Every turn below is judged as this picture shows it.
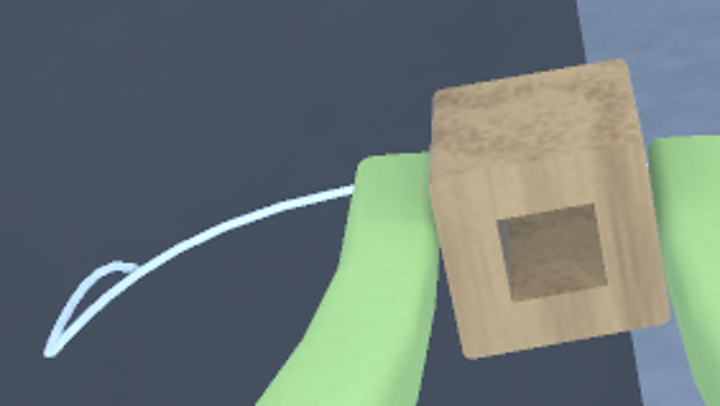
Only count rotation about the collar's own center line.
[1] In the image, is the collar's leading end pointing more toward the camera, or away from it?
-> Away
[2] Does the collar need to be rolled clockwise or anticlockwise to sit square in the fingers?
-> Clockwise
